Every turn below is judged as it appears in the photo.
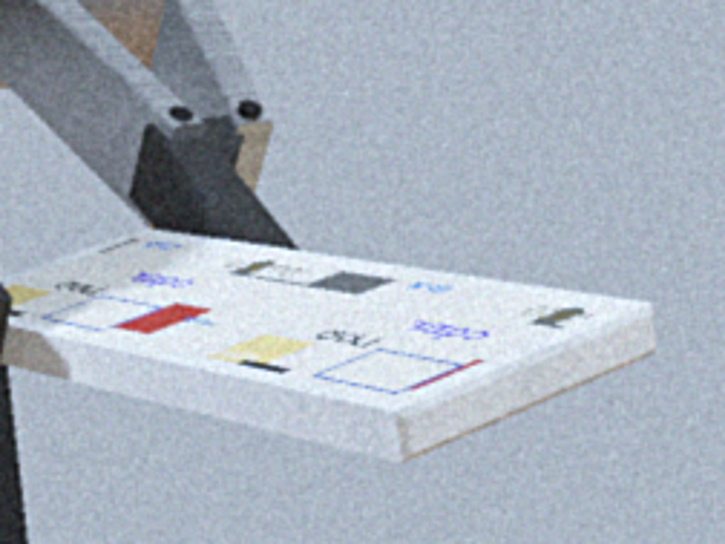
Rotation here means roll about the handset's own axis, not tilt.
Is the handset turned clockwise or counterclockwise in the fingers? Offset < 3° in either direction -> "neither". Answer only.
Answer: Counterclockwise
